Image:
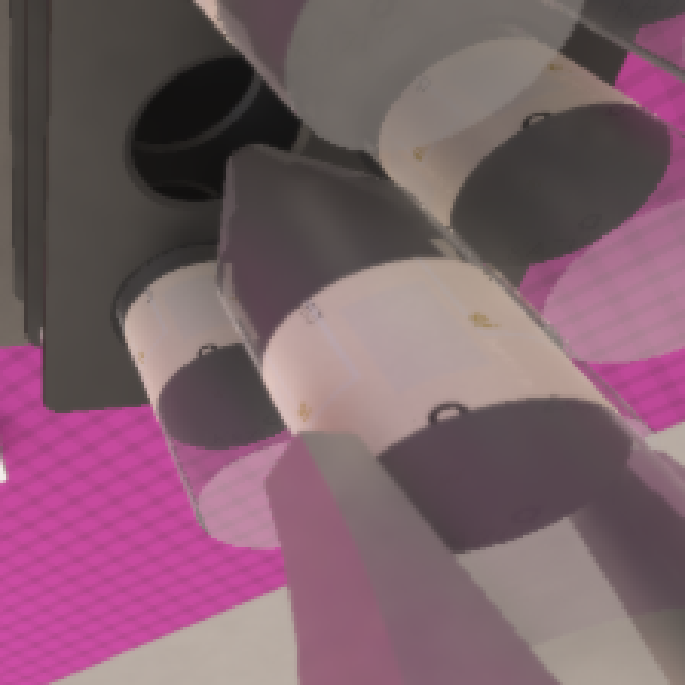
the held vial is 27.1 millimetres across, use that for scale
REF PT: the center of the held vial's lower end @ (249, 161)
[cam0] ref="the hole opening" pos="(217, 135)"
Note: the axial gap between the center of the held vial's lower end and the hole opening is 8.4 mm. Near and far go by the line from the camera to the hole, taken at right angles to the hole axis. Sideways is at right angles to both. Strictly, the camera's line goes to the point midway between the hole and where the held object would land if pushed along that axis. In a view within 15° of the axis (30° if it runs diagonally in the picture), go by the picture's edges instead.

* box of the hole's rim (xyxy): [132, 57, 305, 204]
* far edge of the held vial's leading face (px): (258, 174)
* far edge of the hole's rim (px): (254, 186)
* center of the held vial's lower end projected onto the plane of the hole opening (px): (230, 135)
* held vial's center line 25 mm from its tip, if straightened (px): (319, 258)
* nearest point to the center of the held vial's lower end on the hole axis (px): (236, 161)

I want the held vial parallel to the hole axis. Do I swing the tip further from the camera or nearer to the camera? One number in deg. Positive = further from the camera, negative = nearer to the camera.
2

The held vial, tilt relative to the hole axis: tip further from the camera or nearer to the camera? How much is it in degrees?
nearer, 2°

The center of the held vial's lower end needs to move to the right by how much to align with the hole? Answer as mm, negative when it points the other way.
-1.5

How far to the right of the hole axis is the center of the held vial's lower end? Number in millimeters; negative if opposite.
1.5
